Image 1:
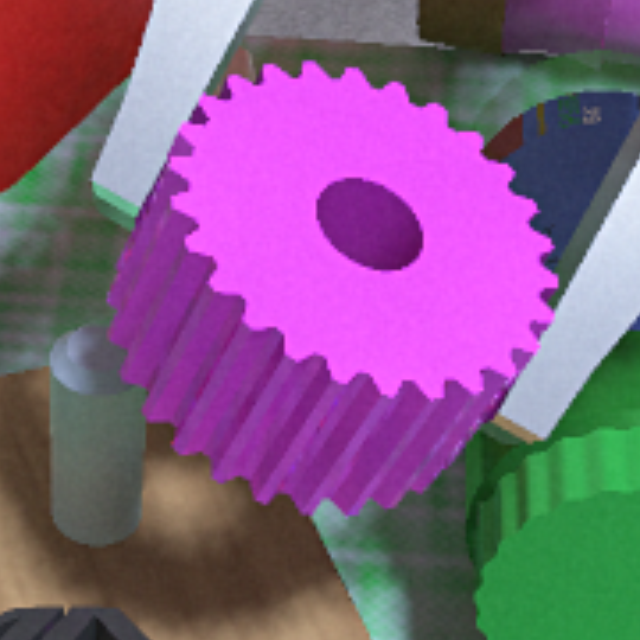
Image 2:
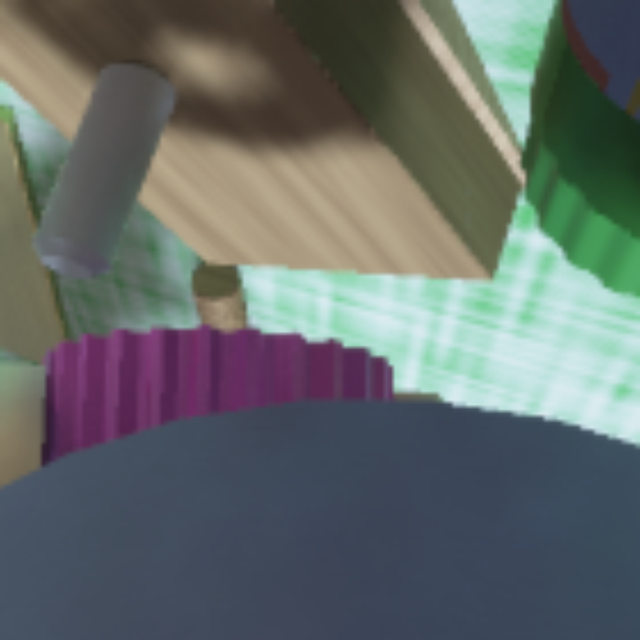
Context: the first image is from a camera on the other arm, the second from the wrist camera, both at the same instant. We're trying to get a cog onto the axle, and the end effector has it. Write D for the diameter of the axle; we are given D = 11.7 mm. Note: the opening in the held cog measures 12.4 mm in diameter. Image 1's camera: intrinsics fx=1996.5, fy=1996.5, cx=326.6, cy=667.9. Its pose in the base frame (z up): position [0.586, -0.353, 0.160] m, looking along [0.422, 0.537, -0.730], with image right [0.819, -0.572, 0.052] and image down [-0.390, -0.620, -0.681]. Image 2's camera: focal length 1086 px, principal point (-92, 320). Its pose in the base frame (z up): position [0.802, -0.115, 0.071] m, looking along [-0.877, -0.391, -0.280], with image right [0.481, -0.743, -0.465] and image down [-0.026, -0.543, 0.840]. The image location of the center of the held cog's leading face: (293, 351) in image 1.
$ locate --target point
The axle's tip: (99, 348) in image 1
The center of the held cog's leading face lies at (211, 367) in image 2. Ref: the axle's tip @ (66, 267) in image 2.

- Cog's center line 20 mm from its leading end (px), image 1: (360, 240)
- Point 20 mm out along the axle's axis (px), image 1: (101, 218)
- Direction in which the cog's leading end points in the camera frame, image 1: [-0.37, 0.46, 0.81]
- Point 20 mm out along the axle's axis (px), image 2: (15, 397)
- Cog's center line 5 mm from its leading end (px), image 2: (210, 404)
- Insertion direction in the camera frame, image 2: [0.38, -0.90, 0.20]
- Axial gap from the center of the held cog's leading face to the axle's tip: 7.1 mm
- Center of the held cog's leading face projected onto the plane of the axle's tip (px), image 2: (228, 319)
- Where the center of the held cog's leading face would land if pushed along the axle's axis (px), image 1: (288, 394)
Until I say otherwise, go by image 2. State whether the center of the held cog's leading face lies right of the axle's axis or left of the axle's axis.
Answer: Right
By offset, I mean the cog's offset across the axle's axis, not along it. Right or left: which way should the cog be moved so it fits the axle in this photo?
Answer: left
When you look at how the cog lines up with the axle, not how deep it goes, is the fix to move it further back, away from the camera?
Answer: Yes
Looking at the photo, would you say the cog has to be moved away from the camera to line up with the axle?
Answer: Yes
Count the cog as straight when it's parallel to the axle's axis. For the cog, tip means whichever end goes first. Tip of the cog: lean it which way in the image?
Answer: Right
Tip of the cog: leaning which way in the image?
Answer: Left
